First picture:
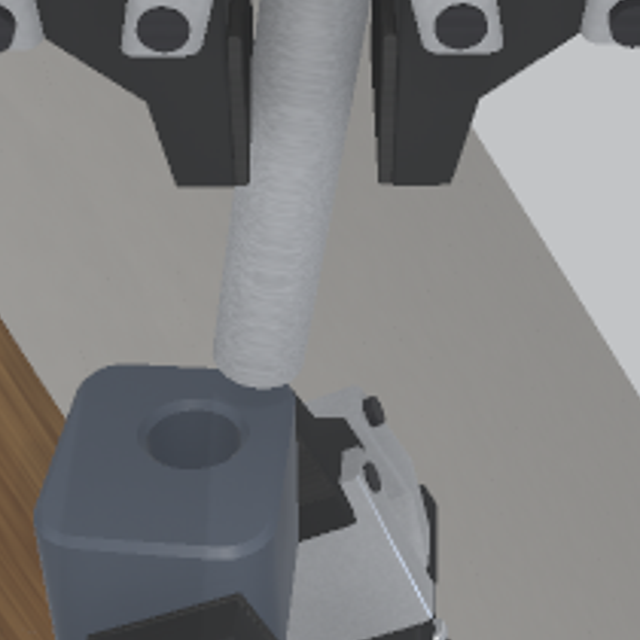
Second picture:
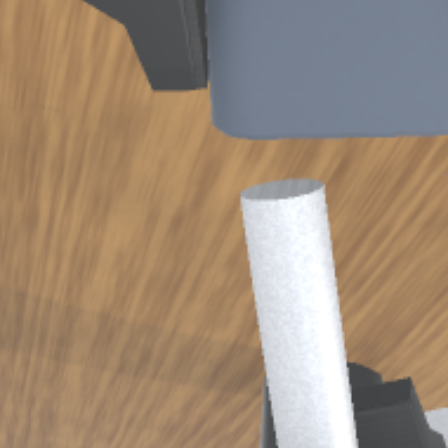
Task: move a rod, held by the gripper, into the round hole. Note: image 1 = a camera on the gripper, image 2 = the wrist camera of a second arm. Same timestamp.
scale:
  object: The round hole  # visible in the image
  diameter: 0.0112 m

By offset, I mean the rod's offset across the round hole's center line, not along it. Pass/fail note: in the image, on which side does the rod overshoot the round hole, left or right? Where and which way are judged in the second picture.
Left
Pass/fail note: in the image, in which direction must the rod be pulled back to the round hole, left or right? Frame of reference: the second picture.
Right
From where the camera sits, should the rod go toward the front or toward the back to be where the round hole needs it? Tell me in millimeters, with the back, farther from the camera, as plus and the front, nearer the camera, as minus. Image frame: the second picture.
+7.1 mm
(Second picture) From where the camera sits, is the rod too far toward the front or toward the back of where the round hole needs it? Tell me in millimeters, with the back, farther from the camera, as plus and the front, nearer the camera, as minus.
-7.1 mm
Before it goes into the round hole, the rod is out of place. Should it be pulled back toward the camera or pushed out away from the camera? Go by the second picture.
Pushed out
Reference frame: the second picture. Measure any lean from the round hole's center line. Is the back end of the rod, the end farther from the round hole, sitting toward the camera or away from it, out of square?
Toward the camera
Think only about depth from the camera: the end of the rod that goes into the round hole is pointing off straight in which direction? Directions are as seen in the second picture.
Away from the camera
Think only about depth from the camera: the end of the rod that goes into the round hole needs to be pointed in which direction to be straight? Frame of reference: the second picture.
Toward the camera
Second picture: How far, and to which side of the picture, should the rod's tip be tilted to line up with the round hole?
5° to the right
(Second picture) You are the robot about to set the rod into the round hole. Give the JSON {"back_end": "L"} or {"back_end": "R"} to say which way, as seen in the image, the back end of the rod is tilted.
{"back_end": "R"}
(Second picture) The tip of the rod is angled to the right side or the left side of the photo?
It is angled to the left side.
